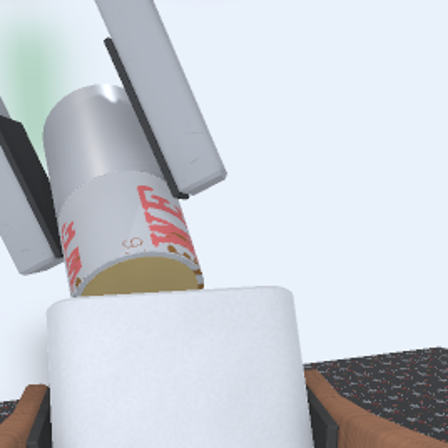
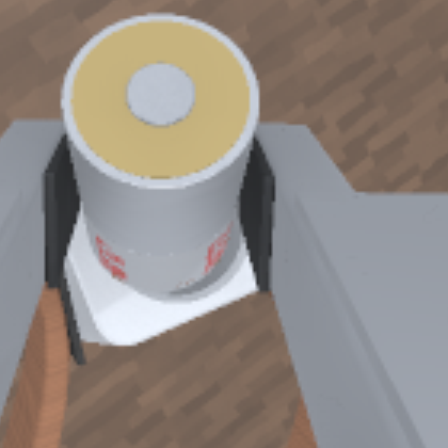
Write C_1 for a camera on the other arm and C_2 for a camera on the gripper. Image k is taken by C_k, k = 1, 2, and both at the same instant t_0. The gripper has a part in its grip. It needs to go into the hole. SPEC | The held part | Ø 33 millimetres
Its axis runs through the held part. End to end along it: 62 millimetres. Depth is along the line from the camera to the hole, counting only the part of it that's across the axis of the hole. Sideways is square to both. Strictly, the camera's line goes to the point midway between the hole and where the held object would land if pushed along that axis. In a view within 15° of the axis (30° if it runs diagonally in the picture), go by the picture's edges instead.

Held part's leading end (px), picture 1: (139,298)
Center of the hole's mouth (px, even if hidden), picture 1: (167,323)
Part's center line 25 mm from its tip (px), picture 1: (121,224)
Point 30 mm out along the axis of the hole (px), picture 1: (157,210)
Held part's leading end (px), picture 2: (158,223)
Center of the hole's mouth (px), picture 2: (176,221)
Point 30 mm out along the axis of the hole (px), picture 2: (213,204)
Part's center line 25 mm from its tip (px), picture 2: (159,181)
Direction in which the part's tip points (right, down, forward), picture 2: [0.00, 0.40, 0.92]
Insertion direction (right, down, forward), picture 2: [-0.24, 0.17, 0.96]
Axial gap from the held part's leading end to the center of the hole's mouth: 7.1 mm
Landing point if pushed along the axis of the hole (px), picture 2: (151,227)
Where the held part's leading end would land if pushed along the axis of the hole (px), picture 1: (141,326)

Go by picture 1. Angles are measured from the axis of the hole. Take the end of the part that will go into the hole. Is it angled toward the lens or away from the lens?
Toward the lens

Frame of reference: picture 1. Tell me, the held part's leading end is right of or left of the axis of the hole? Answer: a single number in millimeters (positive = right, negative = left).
-6.3

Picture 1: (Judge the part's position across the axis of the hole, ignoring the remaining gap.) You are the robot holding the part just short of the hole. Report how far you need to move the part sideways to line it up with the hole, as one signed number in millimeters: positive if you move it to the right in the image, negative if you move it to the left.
+6.3 mm

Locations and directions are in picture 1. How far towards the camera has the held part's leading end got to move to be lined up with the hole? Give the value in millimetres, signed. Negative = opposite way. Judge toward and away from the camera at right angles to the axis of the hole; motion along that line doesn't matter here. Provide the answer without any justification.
0.5

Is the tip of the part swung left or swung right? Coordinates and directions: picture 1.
It's swung right.

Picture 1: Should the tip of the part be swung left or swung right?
It should be swung left.

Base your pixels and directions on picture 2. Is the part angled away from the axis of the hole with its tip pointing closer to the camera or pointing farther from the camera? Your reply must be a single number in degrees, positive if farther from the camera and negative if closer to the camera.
6

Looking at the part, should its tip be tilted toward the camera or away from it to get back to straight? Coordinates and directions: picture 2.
toward
